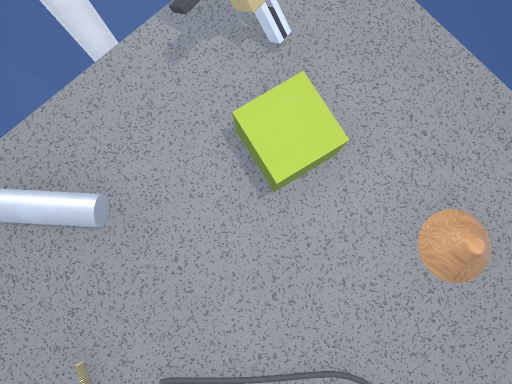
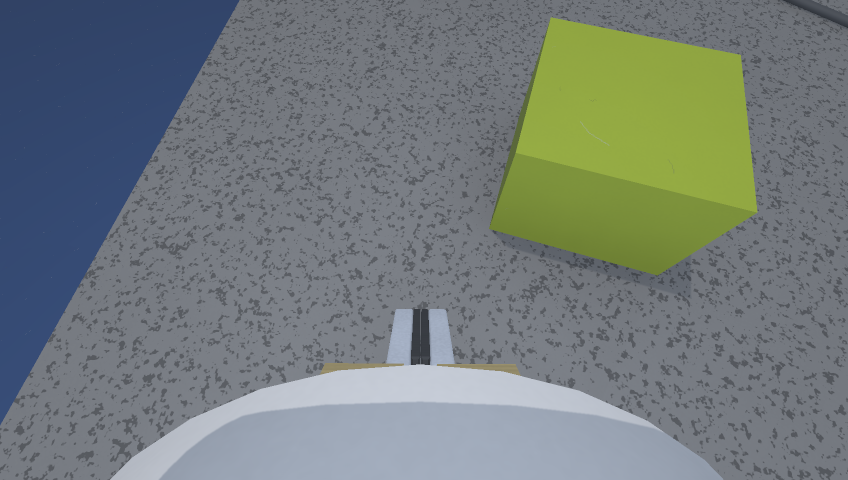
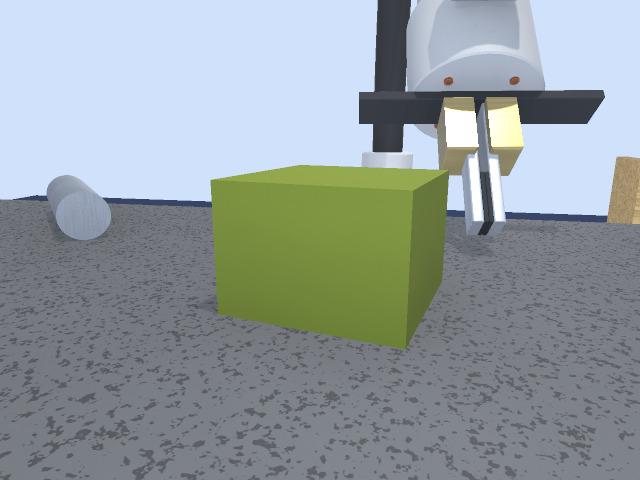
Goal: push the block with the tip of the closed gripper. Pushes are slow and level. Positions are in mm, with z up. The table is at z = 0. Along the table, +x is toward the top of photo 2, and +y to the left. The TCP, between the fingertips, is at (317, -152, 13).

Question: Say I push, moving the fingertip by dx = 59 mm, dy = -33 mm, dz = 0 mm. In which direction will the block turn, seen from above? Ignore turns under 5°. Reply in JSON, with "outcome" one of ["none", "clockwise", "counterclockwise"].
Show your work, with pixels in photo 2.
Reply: The push goes from (420, 332) to (507, 177).
In photo 2, it goes mostly up.
The center of mass is at (605, 148). Projected to the push's height, it's at (594, 164).
The push's line passes left of the center of mass.
Pushing up, left of the center of mass, turns it clockwise.
Answer: {"outcome": "clockwise"}

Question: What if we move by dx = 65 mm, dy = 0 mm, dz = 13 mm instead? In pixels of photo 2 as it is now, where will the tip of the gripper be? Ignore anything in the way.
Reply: (421, 140)

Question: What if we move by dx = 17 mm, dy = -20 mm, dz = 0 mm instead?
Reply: (479, 279)
